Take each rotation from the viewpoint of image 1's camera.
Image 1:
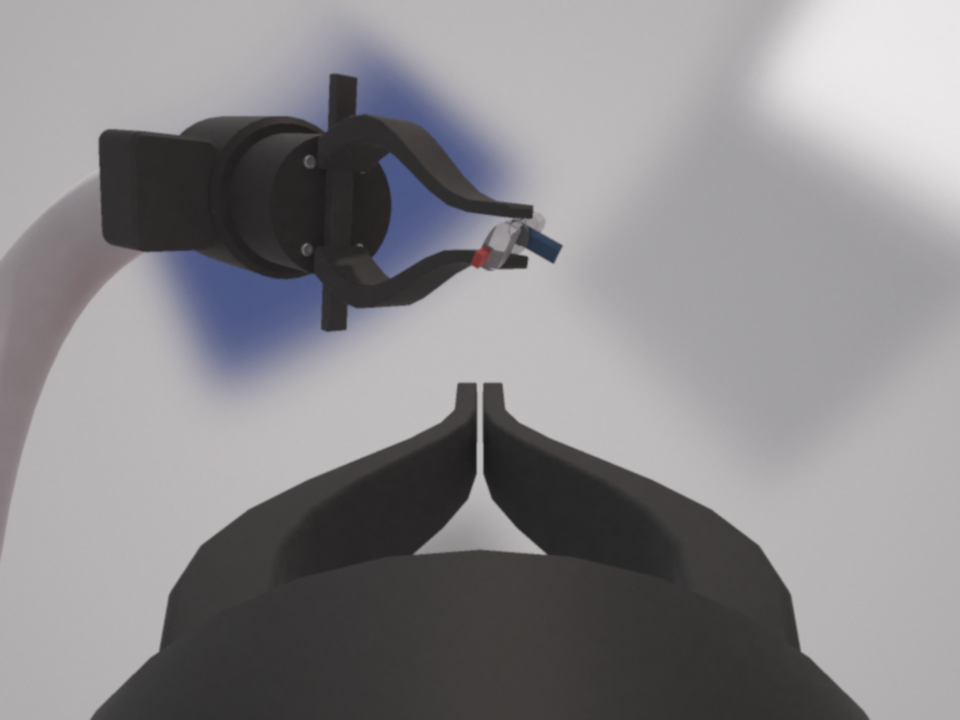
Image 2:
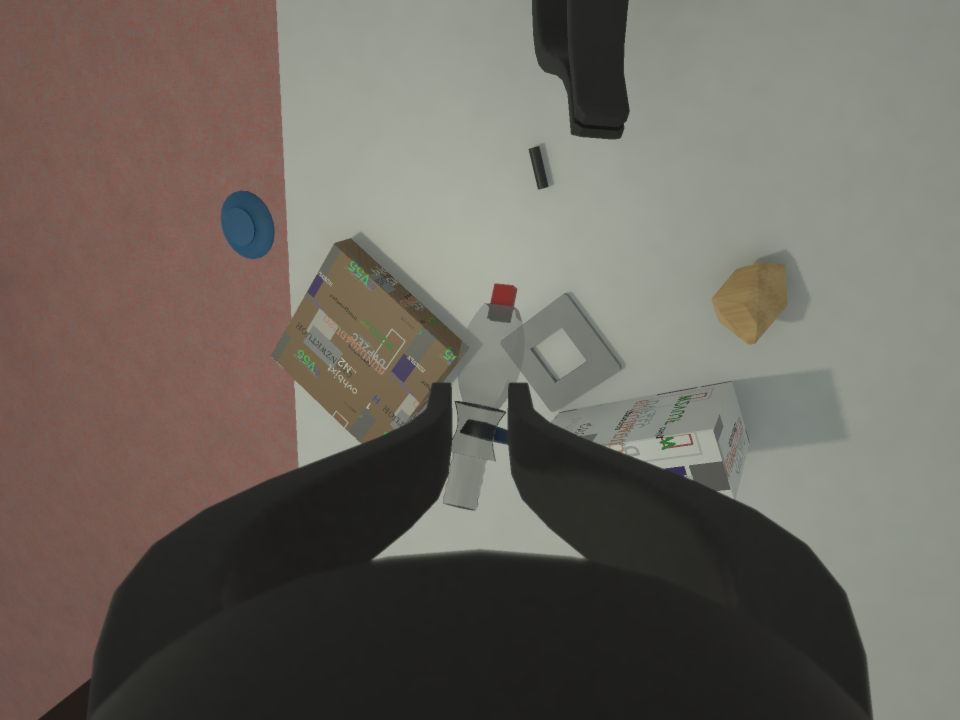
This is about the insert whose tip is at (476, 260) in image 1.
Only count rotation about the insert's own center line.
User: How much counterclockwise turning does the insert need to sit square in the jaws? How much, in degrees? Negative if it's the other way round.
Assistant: +22.6

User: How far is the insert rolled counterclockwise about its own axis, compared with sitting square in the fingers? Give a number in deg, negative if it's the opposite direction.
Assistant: -22.6
